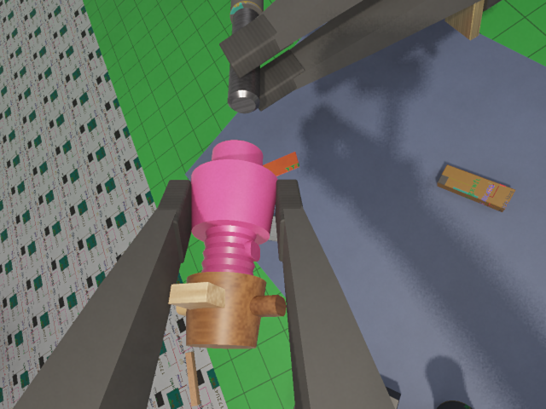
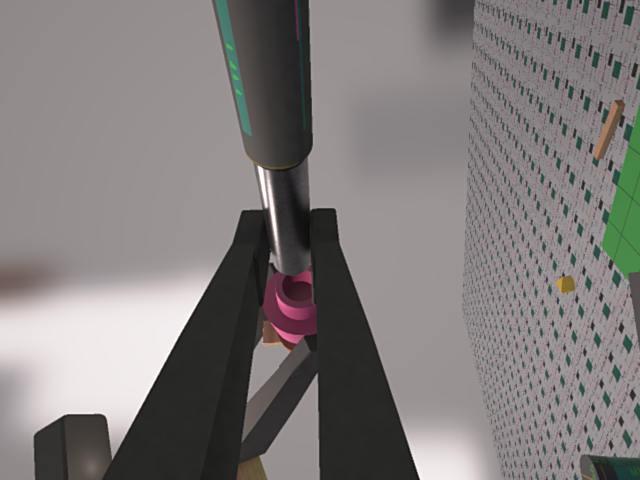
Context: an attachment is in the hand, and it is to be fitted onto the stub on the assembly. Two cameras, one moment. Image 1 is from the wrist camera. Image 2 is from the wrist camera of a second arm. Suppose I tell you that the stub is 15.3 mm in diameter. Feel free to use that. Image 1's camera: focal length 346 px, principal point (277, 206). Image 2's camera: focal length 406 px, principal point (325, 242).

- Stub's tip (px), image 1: (243, 105)
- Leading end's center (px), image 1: (238, 154)
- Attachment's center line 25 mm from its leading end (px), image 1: (233, 205)
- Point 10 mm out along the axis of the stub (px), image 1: (242, 122)
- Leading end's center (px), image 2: (299, 285)
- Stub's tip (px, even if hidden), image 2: (293, 260)
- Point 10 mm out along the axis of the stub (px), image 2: (294, 272)
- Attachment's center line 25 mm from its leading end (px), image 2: (301, 306)
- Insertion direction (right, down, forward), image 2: [0.00, -0.54, -0.84]
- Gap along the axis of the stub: 0.0261 m
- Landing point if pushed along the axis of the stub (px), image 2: (296, 255)
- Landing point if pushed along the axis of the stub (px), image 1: (239, 108)
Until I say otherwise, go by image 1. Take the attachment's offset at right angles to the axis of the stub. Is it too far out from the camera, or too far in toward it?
Too far out from the camera, 2.4 mm.
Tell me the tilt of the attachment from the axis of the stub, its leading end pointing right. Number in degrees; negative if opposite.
2.1
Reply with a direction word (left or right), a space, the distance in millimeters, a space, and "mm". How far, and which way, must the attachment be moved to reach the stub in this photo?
right 1.7 mm
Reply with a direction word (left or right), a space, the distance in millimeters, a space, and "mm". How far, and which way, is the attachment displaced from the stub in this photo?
left 1.7 mm
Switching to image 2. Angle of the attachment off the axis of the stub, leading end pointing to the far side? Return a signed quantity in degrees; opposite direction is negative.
-2.0
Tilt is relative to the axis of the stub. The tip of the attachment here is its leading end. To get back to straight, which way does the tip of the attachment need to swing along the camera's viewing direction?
Away from the camera
